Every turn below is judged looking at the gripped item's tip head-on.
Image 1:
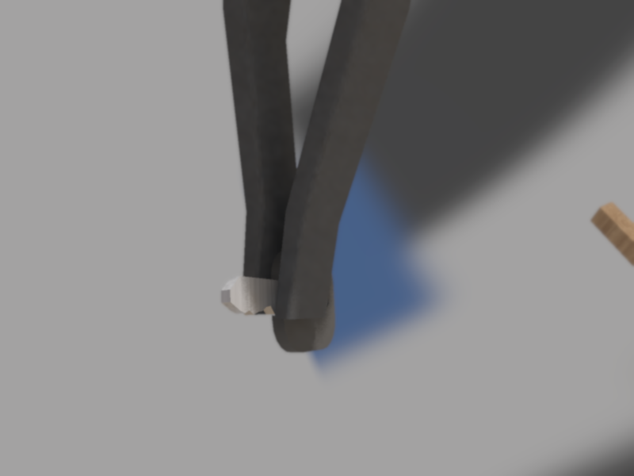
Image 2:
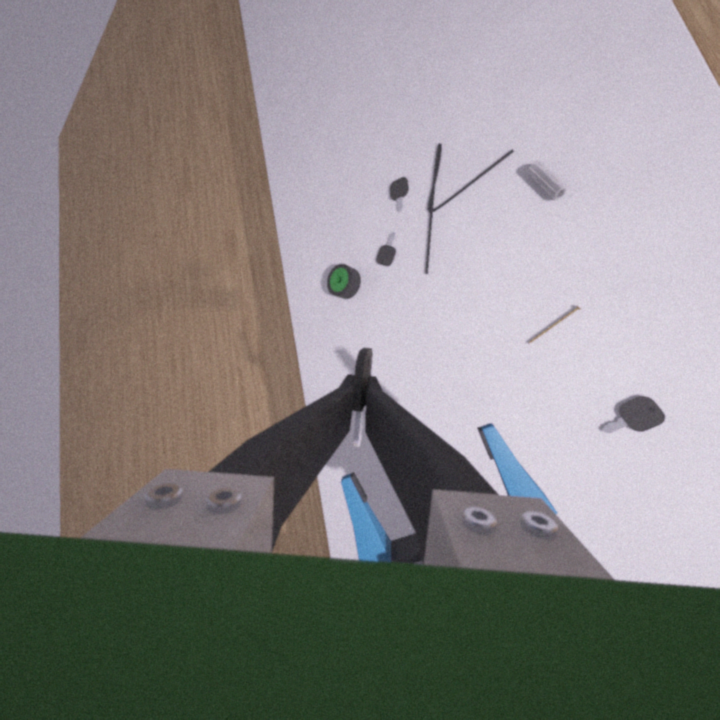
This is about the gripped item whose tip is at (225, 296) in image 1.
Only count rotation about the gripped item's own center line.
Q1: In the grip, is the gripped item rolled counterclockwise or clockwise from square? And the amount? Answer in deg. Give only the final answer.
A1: Counterclockwise, 9°

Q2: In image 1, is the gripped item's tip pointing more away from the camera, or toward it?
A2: Toward

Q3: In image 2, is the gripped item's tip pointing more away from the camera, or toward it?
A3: Away
